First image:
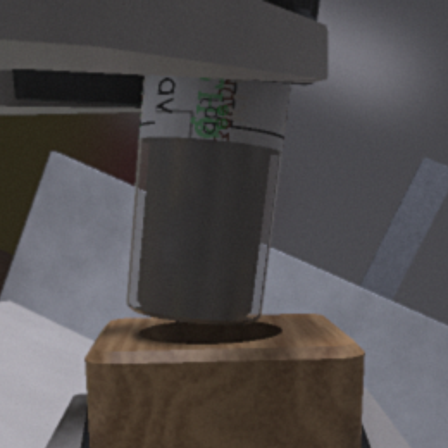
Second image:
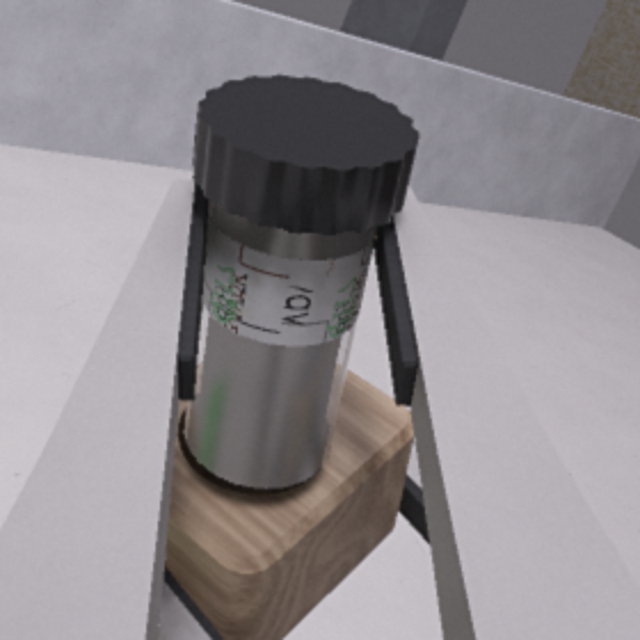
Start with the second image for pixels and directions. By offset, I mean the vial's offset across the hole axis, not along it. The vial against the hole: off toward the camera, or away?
toward the camera

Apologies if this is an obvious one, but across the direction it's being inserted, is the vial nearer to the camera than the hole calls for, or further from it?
nearer

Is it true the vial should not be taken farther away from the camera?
No

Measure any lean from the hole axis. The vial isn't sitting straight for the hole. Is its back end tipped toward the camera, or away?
Away

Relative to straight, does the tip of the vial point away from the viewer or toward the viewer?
toward

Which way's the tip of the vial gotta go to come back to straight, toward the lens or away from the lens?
Away

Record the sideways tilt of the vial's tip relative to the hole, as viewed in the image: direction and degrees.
Left, 4°

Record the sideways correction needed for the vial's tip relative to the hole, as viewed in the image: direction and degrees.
Right, 4°
